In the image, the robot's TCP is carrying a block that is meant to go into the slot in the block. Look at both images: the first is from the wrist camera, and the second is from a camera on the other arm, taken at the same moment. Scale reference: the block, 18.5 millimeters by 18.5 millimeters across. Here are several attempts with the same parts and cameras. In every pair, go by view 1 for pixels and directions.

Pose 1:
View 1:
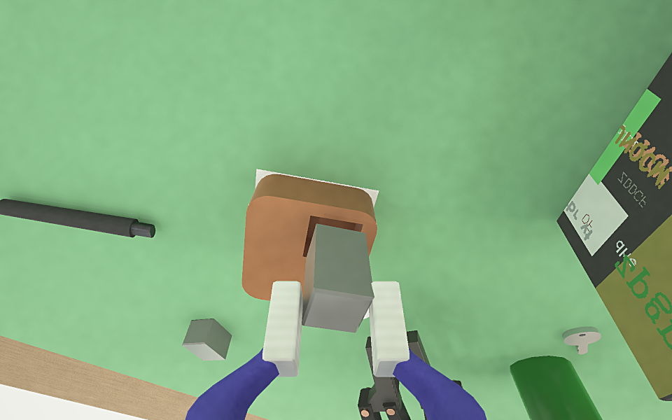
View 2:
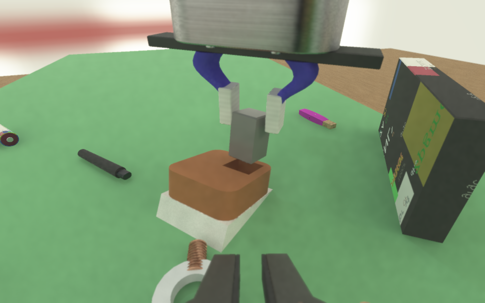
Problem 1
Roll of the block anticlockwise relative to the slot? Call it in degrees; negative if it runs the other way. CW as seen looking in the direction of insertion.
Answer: -3

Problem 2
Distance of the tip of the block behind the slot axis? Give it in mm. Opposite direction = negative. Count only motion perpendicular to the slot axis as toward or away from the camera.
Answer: -3

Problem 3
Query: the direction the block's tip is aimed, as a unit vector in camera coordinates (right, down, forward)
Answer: [-0.02, -0.60, 0.80]

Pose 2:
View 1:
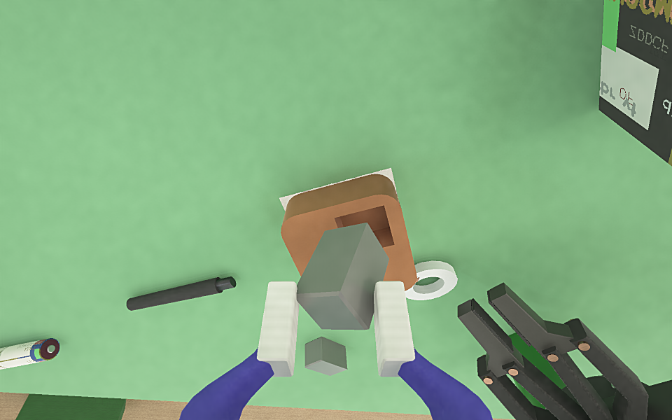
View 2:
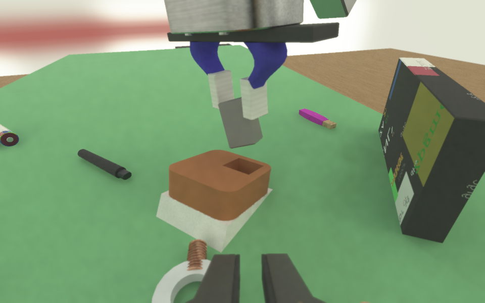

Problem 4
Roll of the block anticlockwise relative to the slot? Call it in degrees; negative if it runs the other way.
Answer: 12

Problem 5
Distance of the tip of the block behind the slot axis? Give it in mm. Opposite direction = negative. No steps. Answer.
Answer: -5

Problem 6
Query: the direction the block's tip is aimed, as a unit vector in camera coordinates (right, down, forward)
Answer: [0.33, -0.64, 0.70]
